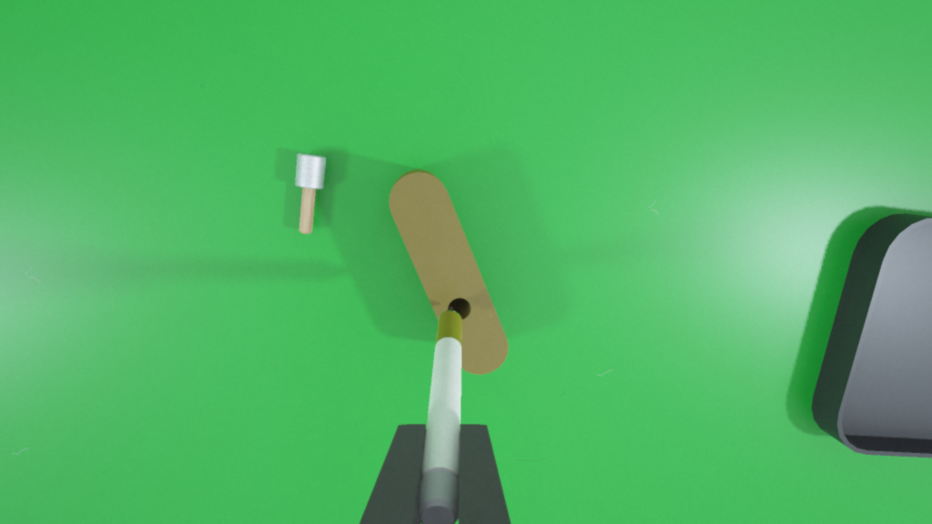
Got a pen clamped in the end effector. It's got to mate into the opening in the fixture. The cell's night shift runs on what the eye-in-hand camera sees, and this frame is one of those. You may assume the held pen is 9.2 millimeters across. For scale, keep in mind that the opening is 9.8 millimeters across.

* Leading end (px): (450, 307)
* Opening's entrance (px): (459, 309)
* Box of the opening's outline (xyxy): [447, 297, 470, 320]
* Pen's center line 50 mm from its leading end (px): (446, 378)
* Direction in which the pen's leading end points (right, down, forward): [0.00, -0.37, 0.93]
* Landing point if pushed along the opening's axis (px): (450, 304)
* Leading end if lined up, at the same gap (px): (460, 312)

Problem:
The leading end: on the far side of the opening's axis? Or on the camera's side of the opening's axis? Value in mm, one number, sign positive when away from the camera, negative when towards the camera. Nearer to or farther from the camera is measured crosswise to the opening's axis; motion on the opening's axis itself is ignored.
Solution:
-2.8

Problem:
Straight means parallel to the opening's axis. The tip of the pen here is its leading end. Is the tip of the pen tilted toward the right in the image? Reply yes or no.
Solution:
yes

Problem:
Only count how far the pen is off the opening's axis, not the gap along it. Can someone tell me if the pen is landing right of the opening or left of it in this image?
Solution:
It's landing left of it.

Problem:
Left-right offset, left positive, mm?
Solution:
3.2 mm

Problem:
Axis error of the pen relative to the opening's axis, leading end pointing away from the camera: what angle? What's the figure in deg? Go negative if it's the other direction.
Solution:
-7.4

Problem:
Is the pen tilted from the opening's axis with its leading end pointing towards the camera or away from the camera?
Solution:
Towards
